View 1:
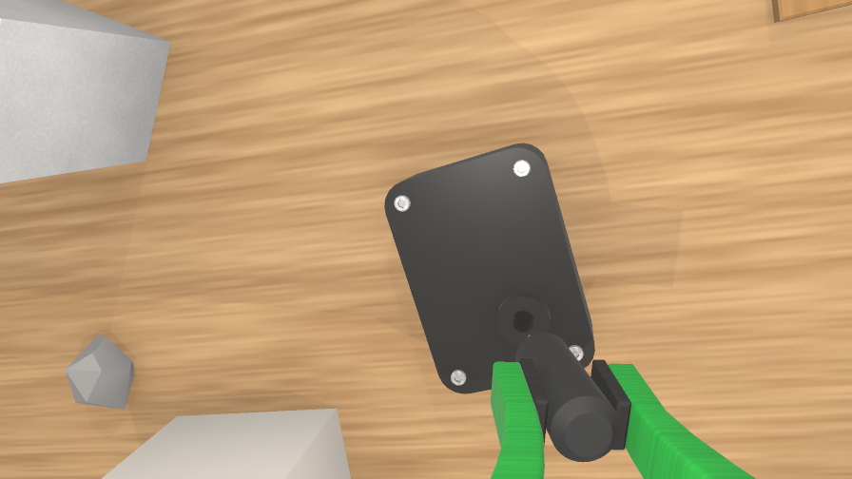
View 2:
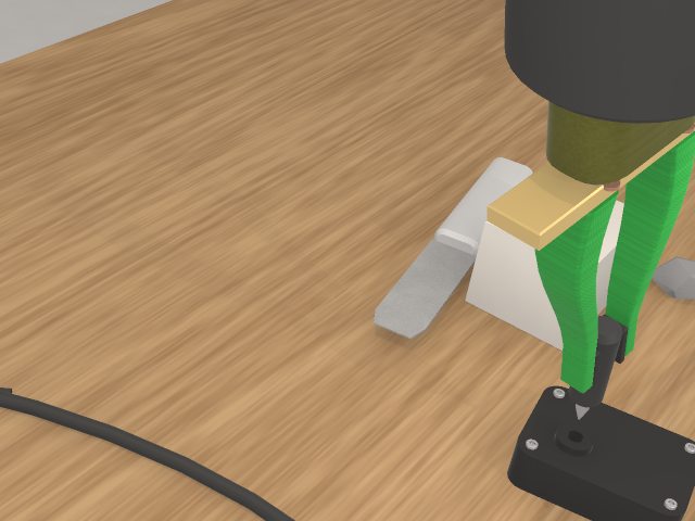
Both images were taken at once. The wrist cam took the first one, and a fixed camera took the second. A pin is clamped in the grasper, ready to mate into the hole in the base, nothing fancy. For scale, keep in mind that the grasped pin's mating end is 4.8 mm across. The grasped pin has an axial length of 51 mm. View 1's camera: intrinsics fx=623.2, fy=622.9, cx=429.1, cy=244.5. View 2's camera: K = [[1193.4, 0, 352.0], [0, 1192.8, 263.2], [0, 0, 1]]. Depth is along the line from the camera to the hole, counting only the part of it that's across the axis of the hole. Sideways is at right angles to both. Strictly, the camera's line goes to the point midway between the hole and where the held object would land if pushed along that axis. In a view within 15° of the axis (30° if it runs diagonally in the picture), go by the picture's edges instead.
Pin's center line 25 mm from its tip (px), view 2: [591, 375]
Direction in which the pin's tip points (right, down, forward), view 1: [-0.03, -0.17, 0.98]
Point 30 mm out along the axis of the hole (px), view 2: [597, 372]

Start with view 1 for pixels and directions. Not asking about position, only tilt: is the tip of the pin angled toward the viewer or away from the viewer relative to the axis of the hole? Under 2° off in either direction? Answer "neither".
Away

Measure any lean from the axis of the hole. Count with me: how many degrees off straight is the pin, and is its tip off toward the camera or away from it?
5 degrees, away from the camera.
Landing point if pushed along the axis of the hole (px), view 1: [531, 322]
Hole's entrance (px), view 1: [523, 321]
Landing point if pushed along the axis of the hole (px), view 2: [571, 439]

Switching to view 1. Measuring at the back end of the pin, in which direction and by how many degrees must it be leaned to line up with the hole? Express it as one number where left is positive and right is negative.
+13°

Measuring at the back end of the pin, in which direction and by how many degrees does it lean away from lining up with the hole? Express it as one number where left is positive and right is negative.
-13°
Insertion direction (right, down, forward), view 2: [-0.15, 0.81, 0.57]
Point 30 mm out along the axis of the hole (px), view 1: [514, 369]
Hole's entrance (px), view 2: [575, 436]
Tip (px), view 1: [529, 336]
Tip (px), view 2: [579, 418]
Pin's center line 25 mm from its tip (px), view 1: [552, 375]
